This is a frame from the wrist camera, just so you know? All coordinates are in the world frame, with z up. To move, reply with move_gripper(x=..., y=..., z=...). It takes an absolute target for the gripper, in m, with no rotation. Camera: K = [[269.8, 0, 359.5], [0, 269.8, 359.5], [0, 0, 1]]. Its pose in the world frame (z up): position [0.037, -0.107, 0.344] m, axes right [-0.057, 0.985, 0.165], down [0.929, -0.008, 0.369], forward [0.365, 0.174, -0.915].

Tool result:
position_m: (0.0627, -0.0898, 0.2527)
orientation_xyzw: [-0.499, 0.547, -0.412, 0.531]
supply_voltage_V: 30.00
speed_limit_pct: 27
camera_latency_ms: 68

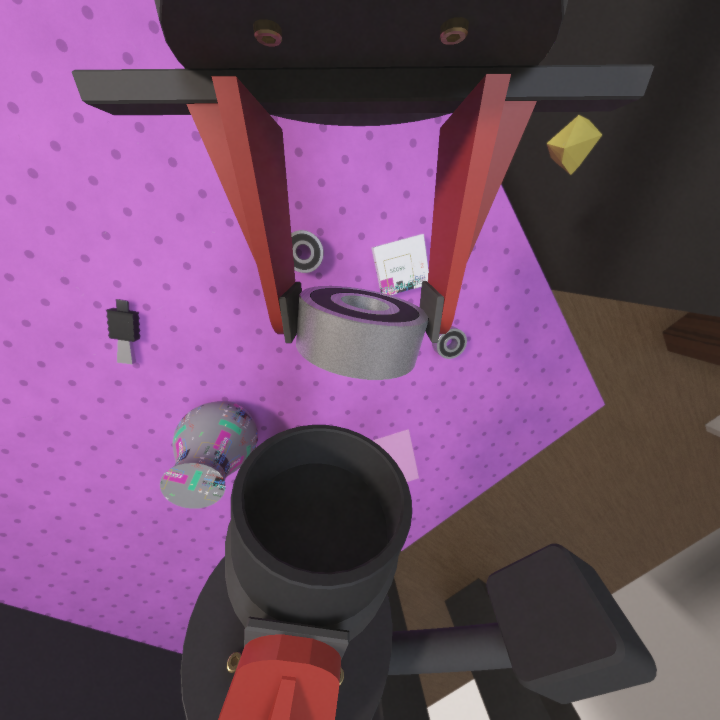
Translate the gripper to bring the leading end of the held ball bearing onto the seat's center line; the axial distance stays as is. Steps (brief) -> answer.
Now at (0.0627, -0.0898, 0.2527)
Move by (0.0027, -0.0084, 0.0354)
x: 0.0627 + 0.0027 = 0.0654
y: -0.0898 - 0.0084 = -0.0982
z: 0.2527 + 0.0354 = 0.2881
Answer: move_gripper(x=0.0654, y=-0.0982, z=0.2881)
